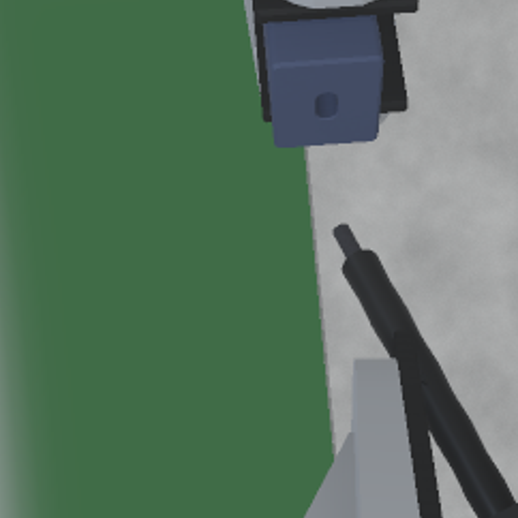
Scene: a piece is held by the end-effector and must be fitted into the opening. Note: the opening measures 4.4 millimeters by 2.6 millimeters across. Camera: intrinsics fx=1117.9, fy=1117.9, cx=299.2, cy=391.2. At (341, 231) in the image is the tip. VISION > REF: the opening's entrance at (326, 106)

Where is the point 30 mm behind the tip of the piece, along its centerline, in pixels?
(469, 460)
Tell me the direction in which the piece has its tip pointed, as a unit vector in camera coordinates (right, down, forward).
[-0.43, -0.84, 0.34]
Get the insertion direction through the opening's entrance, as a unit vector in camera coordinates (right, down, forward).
[-0.09, -0.89, 0.45]
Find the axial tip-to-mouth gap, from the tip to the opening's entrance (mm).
15.7 mm
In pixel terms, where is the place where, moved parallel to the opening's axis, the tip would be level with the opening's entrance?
(328, 122)
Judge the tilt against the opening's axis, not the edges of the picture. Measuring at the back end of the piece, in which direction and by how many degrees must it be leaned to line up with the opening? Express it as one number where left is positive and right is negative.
+20°
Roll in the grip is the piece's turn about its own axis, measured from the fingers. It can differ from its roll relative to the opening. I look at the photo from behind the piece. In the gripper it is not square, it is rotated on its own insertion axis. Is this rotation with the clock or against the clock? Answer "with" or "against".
against
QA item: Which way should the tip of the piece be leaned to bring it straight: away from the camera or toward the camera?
The tip should be leaned 7° away from the camera.
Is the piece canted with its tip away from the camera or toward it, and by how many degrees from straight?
Tip toward the camera, 7°
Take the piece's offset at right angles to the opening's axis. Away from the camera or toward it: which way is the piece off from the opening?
away
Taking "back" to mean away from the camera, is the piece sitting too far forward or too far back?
too far back
